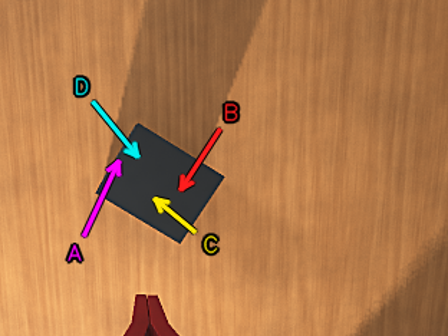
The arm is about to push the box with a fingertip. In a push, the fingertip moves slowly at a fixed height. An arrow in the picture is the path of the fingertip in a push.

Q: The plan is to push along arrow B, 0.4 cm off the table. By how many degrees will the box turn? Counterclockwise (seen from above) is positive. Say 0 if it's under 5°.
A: -46
